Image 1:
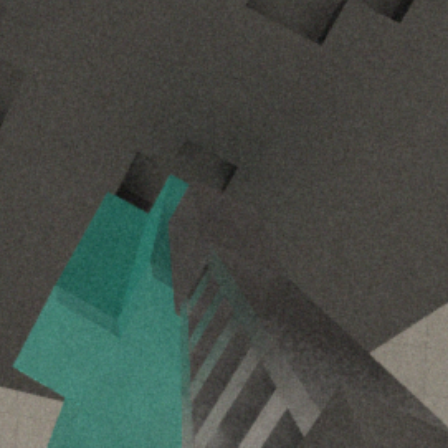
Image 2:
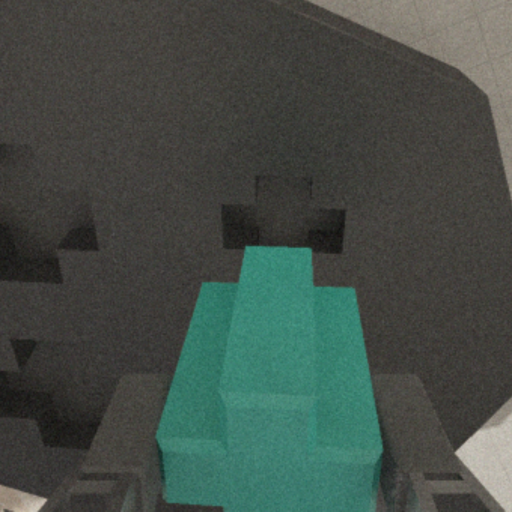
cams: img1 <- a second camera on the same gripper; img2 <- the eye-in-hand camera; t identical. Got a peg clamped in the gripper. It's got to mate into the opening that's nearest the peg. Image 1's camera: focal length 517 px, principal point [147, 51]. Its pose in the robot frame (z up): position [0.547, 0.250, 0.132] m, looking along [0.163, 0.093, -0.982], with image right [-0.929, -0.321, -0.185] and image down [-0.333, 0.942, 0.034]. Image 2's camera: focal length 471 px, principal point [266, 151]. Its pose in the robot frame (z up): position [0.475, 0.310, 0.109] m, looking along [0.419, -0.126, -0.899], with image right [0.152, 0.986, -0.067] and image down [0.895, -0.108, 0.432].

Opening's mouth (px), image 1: [181, 208]

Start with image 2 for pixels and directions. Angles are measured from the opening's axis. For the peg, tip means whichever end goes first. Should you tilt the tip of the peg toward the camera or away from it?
toward

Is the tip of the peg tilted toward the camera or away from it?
away
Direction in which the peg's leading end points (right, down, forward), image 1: [0.12, -0.07, 0.99]
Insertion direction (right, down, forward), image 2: [0.07, -0.43, 0.90]
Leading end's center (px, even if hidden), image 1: [163, 255]

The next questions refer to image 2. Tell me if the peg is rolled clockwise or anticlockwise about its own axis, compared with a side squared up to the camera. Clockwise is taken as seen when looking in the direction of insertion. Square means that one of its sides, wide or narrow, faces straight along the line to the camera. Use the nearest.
Anticlockwise
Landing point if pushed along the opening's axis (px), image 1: [180, 208]
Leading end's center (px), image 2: [277, 306]
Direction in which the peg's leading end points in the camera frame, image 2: [0.06, -0.36, 0.93]
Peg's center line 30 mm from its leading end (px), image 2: [270, 435]

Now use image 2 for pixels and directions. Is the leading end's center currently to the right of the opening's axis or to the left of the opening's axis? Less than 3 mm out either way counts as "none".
none
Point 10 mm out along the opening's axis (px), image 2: [281, 253]
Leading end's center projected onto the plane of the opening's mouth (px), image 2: [282, 229]

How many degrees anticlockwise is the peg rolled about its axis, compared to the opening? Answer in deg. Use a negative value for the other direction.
+1
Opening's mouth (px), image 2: [282, 229]
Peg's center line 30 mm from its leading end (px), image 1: [145, 355]
